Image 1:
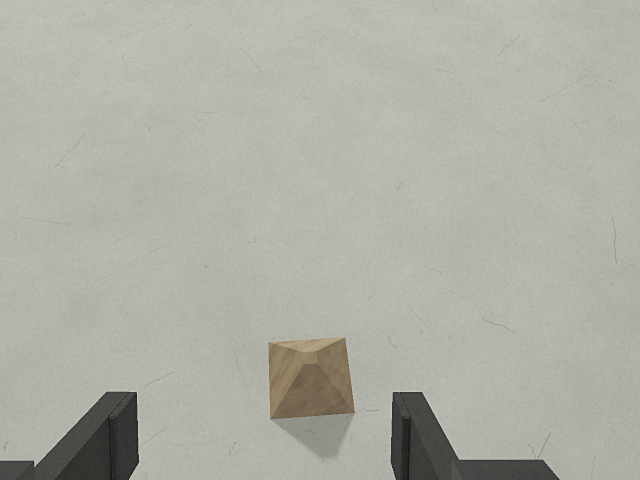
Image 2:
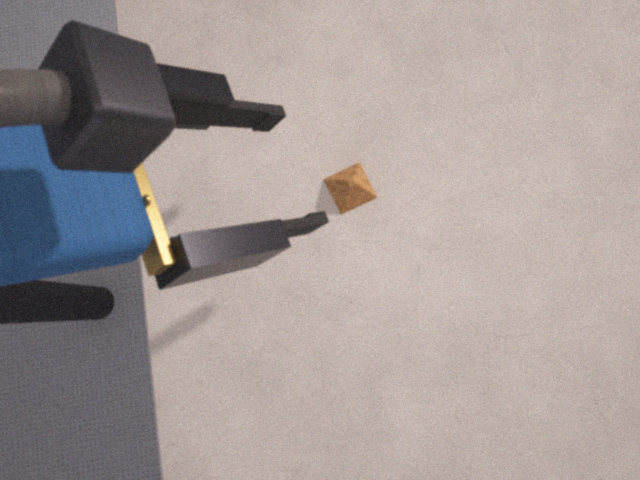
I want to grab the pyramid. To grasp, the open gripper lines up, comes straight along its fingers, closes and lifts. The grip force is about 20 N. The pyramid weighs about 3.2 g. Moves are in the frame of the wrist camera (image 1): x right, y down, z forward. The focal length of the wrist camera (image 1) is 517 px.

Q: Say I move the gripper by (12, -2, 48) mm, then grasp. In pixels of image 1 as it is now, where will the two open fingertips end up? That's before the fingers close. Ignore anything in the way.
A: (221, 372) and (405, 372)

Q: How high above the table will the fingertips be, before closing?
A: 13 mm

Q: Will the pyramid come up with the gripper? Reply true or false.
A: false

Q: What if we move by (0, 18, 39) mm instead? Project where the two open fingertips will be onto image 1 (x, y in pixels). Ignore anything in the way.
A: (180, 439) and (375, 438)

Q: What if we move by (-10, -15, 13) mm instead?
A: (119, 354) and (349, 355)

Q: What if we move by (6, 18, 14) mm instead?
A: (178, 473) and (405, 473)
